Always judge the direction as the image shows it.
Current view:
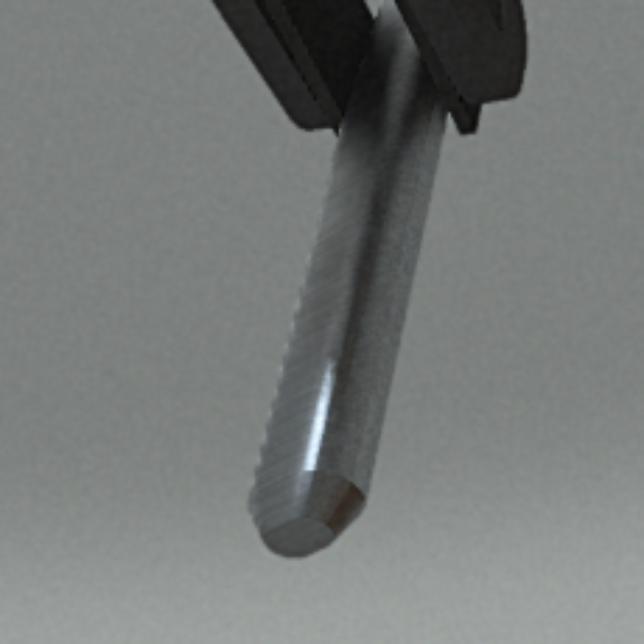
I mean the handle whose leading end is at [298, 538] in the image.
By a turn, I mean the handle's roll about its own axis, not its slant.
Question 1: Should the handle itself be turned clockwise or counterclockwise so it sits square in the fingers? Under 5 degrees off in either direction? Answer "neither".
clockwise
